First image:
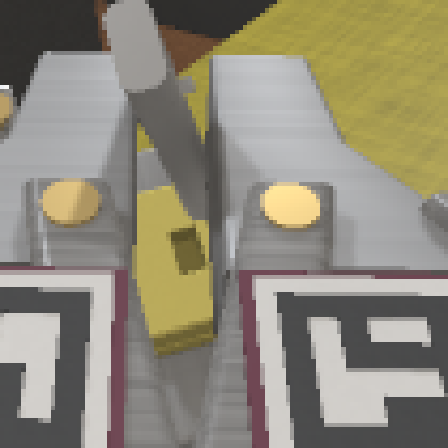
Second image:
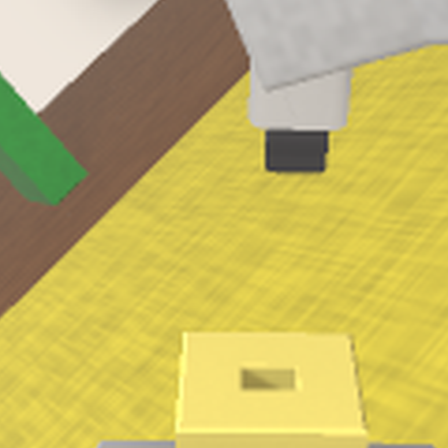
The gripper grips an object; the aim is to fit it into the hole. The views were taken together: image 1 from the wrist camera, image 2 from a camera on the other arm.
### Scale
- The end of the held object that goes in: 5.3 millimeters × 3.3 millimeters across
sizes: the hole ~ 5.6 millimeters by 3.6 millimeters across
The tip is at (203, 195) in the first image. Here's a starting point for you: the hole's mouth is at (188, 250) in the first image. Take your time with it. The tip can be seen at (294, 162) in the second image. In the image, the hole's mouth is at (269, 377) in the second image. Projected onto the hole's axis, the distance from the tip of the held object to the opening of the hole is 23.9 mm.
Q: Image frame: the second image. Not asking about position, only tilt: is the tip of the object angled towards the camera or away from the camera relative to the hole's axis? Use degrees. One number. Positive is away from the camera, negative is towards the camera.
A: 11
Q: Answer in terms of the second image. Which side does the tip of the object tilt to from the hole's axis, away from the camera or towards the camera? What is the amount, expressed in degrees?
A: Away, 11°
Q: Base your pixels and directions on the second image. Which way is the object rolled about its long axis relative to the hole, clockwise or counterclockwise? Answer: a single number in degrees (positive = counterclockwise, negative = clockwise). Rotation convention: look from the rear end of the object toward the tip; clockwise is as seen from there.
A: -1
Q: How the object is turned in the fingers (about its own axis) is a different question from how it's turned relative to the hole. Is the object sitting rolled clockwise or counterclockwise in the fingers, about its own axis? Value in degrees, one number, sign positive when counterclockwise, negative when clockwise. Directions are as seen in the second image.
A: 15
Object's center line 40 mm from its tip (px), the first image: (138, 50)
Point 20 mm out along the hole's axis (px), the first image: (196, 194)
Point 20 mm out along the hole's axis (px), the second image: (275, 202)
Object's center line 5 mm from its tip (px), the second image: (297, 115)
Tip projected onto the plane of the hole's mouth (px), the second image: (285, 376)
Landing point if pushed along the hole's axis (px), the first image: (192, 262)
